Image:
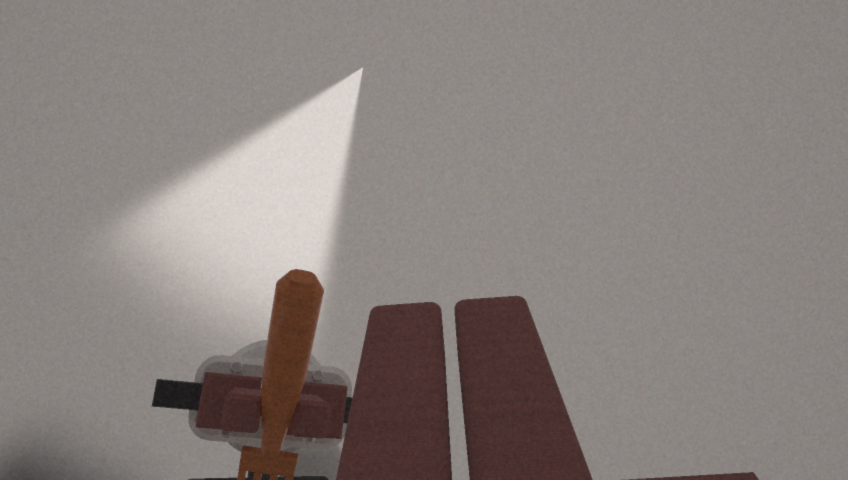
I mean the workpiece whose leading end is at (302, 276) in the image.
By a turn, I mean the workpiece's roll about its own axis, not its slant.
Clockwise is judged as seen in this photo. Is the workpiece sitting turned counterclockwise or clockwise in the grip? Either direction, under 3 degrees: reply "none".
Clockwise
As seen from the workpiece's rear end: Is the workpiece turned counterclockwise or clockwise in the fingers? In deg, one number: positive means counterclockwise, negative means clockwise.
5
